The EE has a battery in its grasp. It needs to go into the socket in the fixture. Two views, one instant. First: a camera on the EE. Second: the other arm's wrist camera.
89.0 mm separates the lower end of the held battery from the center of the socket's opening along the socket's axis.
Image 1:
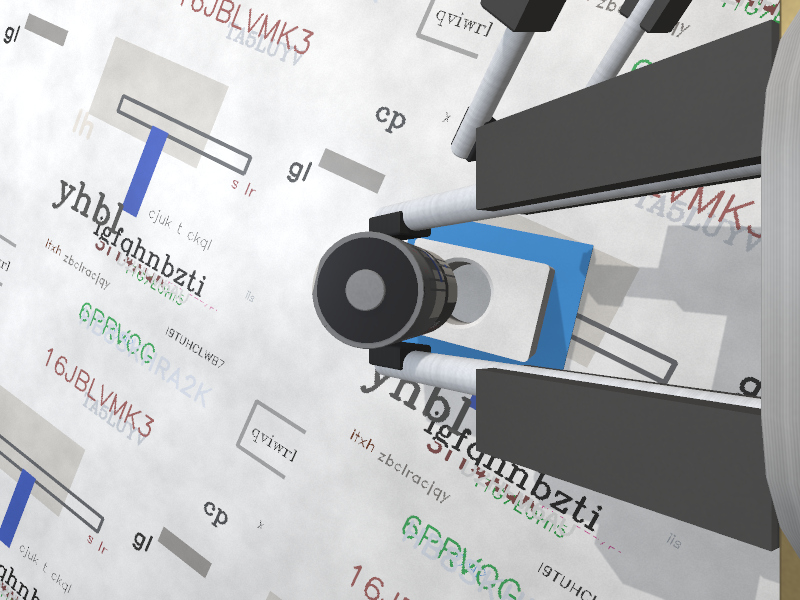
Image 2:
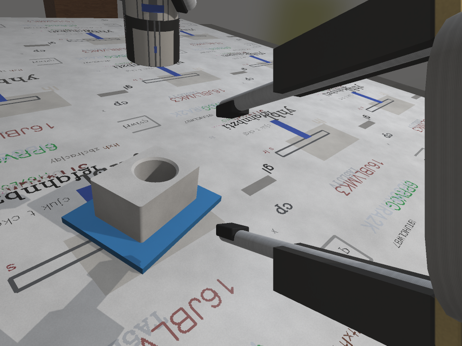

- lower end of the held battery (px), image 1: [414, 291]
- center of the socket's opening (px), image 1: [458, 293]
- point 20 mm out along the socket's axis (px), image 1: [448, 293]
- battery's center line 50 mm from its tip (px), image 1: [377, 290]
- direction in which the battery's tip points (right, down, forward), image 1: [0.25, 0.00, 0.97]
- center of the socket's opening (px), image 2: [155, 168]
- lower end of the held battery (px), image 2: [153, 58]
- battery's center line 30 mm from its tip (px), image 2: [151, 6]
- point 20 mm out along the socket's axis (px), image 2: [155, 147]
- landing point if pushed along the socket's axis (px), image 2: [153, 171]
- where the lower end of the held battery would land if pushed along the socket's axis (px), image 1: [466, 292]

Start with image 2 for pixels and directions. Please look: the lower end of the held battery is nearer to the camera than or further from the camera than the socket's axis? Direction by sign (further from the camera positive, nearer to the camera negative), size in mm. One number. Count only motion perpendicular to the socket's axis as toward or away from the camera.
-4

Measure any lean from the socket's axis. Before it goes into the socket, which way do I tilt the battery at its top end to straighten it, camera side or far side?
Far side

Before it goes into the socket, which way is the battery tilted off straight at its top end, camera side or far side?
Camera side

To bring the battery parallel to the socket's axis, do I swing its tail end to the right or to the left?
right

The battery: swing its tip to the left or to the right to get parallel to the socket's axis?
left

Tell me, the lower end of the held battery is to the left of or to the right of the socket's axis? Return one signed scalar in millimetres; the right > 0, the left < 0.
-2

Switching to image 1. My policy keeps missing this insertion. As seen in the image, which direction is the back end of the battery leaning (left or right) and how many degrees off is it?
Right, 5 degrees

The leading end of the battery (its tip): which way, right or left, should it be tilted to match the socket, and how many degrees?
Right, 5°
